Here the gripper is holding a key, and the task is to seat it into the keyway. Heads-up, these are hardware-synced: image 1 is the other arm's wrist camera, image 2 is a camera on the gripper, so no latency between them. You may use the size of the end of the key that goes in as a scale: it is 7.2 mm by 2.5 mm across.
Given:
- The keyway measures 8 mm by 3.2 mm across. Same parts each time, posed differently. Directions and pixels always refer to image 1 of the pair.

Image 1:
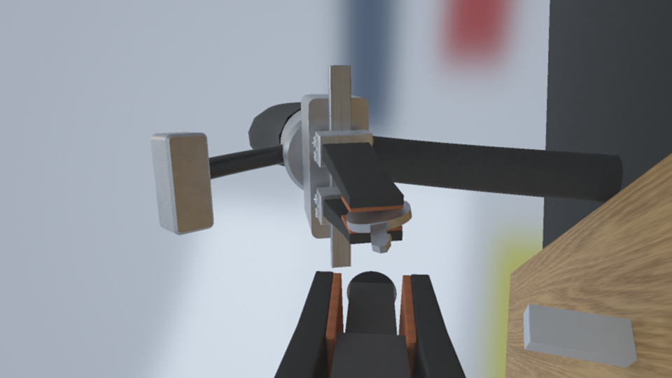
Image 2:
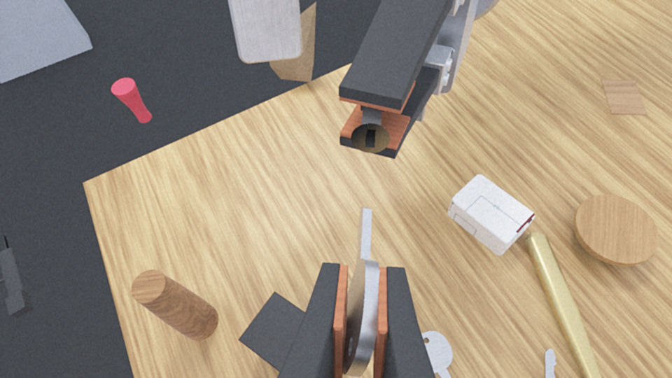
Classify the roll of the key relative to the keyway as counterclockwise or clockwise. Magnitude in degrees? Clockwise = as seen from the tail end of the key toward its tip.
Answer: clockwise, 12°

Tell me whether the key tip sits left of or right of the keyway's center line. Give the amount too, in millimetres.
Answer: right, 4 mm

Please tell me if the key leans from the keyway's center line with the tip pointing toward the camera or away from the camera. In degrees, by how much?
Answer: toward, 1°

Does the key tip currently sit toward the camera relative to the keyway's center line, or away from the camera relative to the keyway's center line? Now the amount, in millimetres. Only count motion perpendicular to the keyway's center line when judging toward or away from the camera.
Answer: 0 mm

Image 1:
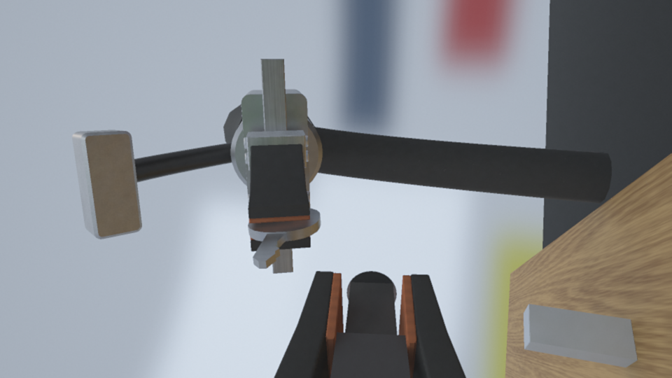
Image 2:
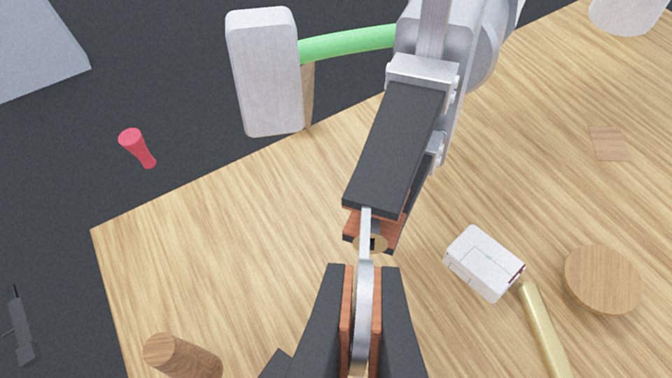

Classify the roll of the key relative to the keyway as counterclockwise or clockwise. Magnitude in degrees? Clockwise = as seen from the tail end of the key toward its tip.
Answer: clockwise, 4°

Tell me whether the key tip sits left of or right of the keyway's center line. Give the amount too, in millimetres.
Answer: left, 31 mm

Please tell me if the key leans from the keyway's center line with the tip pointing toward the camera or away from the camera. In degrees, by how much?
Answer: 0°
